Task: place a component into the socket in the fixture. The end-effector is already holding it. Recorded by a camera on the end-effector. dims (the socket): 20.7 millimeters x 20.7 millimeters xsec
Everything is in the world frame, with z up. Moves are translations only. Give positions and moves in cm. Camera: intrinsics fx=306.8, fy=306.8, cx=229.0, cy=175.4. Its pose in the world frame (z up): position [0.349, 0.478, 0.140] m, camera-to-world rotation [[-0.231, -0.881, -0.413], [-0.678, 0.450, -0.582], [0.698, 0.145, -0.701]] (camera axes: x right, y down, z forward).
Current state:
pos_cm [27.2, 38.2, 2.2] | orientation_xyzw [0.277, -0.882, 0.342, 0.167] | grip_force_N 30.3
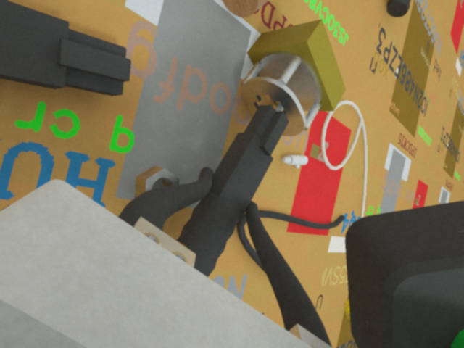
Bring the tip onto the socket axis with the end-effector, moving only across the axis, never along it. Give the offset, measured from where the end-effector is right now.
[0.2, 0.1, -0.4]

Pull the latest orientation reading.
[0.277, -0.882, 0.342, 0.167]
